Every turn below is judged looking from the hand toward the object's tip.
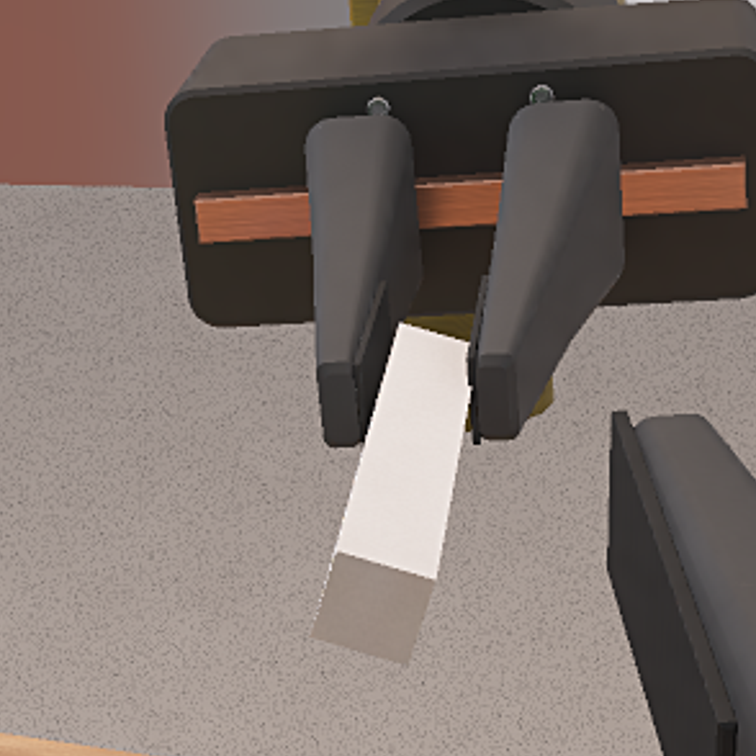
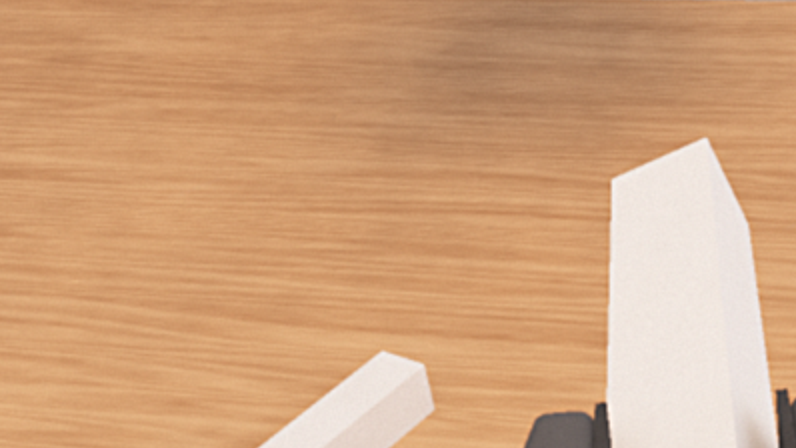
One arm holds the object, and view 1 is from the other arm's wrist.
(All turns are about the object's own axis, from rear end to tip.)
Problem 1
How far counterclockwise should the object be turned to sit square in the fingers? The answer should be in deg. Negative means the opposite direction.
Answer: -20.6
